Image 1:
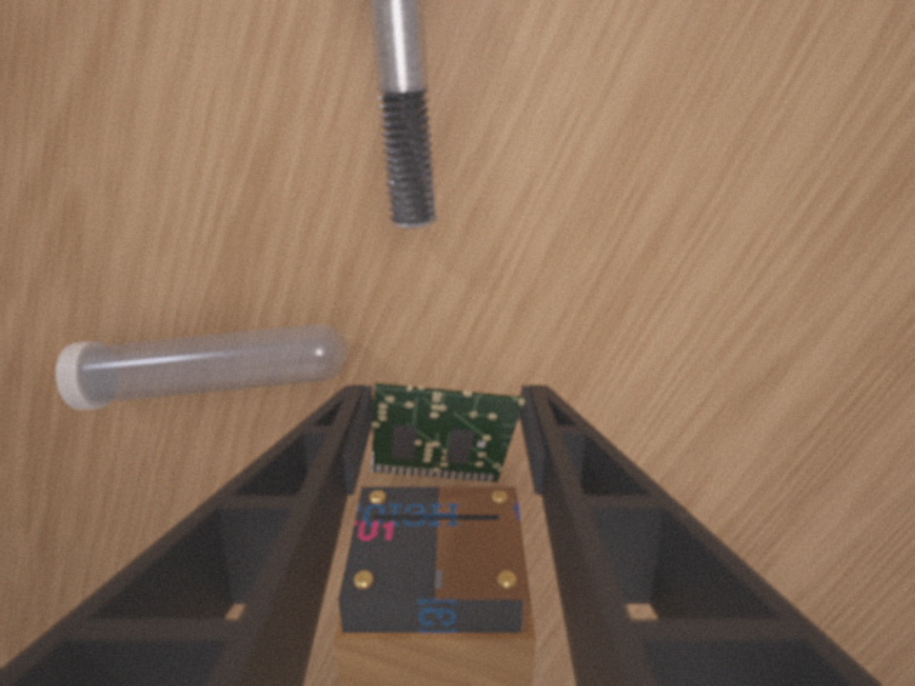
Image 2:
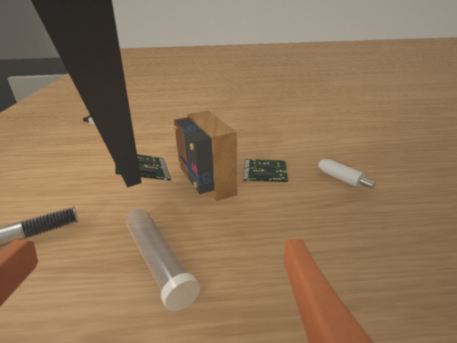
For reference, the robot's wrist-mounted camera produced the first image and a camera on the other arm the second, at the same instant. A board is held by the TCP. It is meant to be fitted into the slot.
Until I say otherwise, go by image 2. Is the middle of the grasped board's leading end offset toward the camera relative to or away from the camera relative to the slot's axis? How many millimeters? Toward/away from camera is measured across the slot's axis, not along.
Toward, 0.6 mm
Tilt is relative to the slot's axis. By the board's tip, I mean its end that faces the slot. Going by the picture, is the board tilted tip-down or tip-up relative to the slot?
tip-down
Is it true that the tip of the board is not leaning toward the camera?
Yes
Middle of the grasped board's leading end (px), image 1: (435, 475)
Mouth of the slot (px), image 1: (436, 517)
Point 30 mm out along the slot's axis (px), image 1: (434, 429)
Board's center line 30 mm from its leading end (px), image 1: (446, 409)
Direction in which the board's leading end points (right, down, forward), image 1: [-0.12, 0.67, 0.73]
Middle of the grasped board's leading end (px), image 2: (167, 168)
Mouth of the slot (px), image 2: (187, 164)
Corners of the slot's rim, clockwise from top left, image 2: (179, 154), (195, 174), (195, 177), (180, 156)
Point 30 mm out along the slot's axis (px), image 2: (148, 174)
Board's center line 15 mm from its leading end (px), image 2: (146, 166)
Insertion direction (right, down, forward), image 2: [0.90, -0.24, 0.37]
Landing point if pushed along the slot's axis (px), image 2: (187, 163)
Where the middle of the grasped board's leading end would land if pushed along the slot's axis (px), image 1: (435, 519)
